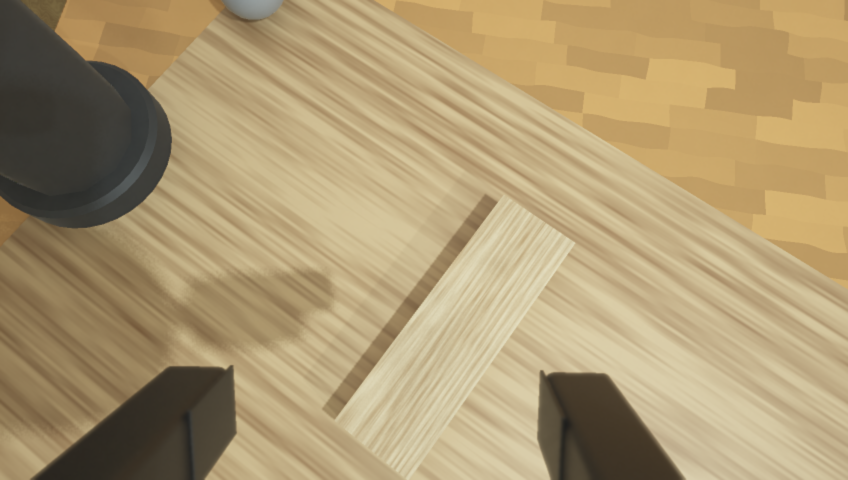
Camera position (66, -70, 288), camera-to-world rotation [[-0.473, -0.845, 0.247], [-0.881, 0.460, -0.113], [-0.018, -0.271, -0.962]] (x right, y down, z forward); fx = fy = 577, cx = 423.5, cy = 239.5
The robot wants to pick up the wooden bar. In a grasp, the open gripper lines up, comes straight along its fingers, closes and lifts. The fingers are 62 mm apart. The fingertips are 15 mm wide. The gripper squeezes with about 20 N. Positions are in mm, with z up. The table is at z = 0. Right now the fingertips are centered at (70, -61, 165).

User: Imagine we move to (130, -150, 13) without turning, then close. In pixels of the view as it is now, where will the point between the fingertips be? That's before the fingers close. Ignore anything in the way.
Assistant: (513, 207)

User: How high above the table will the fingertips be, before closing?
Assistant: 13 mm

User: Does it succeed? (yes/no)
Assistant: no
